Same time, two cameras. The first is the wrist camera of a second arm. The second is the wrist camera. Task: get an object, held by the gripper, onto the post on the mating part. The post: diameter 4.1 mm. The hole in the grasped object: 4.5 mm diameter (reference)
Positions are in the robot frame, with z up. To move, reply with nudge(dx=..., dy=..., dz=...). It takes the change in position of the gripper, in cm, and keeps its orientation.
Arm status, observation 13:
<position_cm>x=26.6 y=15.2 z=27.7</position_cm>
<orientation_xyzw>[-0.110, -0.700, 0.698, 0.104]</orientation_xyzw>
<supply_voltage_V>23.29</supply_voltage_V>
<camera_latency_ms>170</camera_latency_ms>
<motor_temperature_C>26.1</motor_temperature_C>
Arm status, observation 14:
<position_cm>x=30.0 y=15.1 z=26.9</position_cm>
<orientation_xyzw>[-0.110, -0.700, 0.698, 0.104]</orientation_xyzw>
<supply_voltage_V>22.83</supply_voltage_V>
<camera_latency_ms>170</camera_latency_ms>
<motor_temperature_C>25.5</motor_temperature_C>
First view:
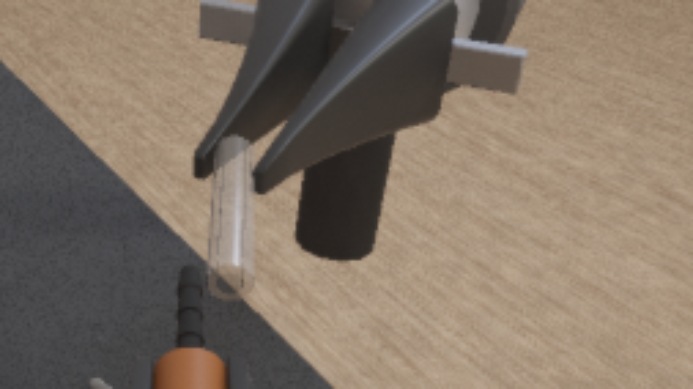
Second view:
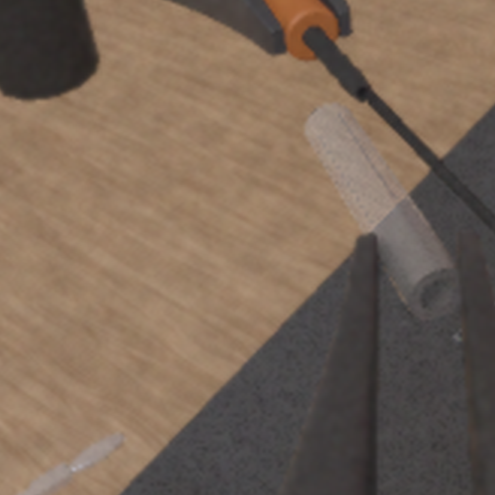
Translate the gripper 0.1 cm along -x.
nudge(dx=-0.1, dy=0.0, dz=0.0)
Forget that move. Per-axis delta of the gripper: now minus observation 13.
x=3.4 y=-0.1 z=-0.8
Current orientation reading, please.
[-0.110, -0.700, 0.698, 0.104]
